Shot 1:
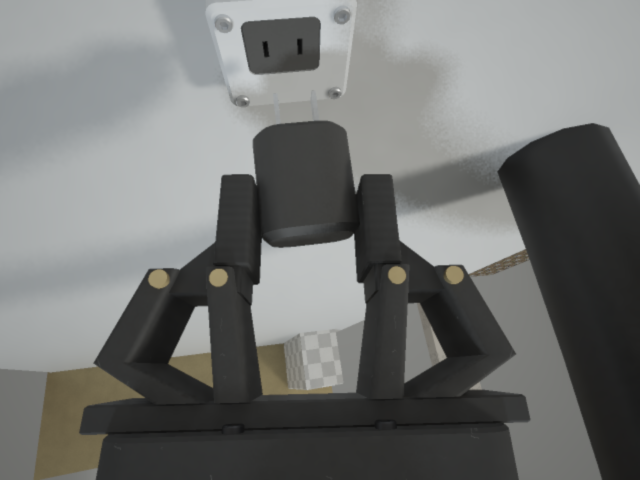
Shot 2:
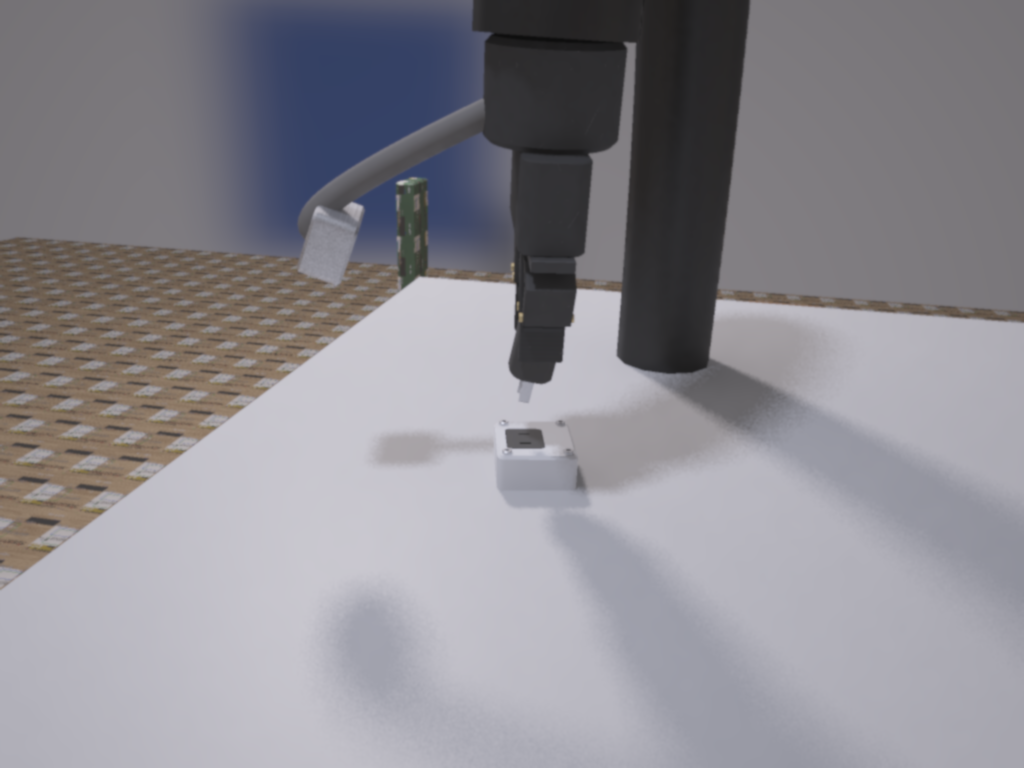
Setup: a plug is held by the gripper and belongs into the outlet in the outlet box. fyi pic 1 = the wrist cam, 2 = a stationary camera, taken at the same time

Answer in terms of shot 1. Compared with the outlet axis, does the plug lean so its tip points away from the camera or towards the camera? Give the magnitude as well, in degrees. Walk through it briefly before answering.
If it were straight, the plug would be seen about 46° from end-on
It's seen about 58° from end-on
Its rear end leans 58 - 46 = 12° away from the camera, so its tip points towards the camera
Answer: 12° towards

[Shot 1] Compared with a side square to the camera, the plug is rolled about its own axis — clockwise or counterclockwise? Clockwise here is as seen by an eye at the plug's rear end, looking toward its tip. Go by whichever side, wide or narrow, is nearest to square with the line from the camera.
clockwise

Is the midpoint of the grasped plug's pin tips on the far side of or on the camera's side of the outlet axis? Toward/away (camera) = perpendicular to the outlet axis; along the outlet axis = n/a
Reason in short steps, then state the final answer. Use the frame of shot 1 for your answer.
Shot 1: tip at (294, 96), outlet at (282, 48)
Shot 2: tip at (522, 397), outlet at (524, 438)
Let g be the gap along the axis, d the offset away from shot 1's camera, and s the offset to the right in shot 1
s ≈ 1.5 mm
In shot 1 it looks 14.7 mm out along the axis: 0.64 g + 0.77 d - 0.01 s = 14.7
In shot 2 it looks 23.6 mm out along the axis: 0.91 g + 0.06 d + 0.42 s = 23.6
Solving: g = 25.4 mm, d = -2.0 mm
Answer: camera's side

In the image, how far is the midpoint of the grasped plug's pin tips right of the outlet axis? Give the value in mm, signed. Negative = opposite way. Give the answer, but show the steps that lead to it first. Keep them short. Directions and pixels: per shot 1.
Tip at (294, 96), outlet at (282, 48)
Gap along the axis ≈ 25.4 mm
Pushed straight in, it lands at (286, 43)
Its miss has a component of 4.1 px right
Scale that way ≈ 2.7 px/mm
Offset = 4.1 / 2.7 = 1.5 mm
Answer: +1.5
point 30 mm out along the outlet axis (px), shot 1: (292, 111)
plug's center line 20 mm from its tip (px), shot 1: (301, 151)
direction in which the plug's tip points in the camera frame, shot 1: [-0.12, -0.98, 0.16]
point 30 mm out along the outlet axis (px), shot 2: (526, 391)
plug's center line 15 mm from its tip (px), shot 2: (528, 374)
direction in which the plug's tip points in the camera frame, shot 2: [-0.23, 0.91, 0.35]
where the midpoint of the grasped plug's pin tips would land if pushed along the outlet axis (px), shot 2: (521, 437)
